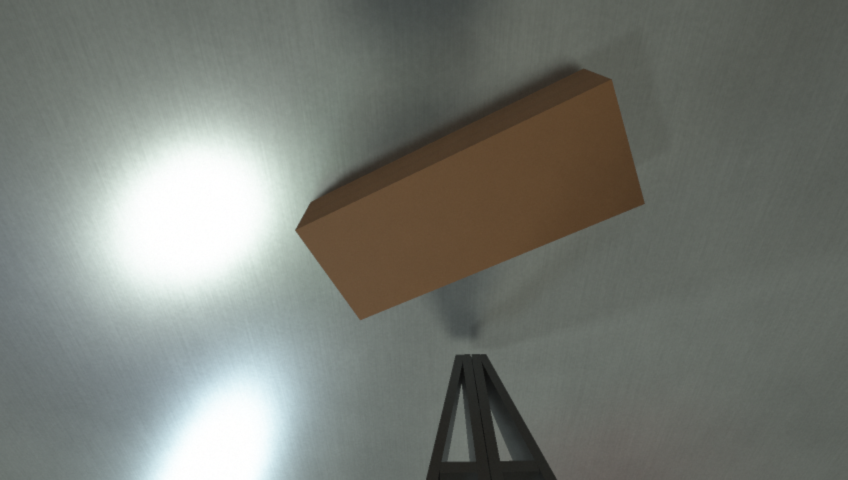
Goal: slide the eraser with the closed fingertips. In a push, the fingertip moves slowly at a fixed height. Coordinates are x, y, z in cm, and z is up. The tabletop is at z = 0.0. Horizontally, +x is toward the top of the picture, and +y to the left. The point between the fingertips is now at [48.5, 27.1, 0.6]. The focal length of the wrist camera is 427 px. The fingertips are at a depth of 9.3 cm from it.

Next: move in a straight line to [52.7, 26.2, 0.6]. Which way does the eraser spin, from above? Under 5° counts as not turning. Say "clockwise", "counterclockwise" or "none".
counterclockwise

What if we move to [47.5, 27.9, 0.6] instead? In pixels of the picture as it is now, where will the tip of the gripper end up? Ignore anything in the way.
[433, 397]

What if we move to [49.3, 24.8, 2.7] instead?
[626, 421]

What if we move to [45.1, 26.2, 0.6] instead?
[497, 461]
